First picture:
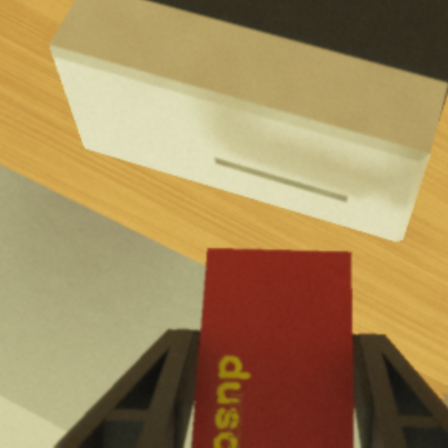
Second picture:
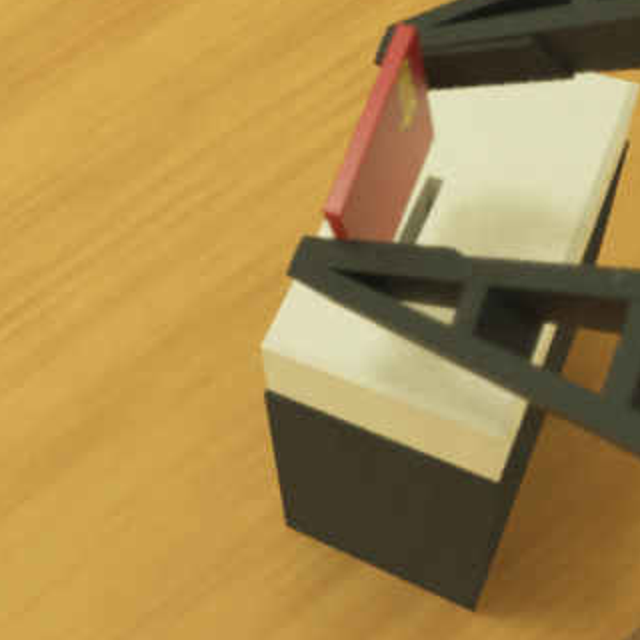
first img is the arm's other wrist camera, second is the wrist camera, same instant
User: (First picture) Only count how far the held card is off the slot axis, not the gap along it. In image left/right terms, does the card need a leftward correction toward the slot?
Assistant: Yes

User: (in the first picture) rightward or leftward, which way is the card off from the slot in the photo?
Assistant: rightward

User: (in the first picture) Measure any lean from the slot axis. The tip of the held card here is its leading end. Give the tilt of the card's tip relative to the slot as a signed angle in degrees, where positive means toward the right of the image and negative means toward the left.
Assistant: -16°
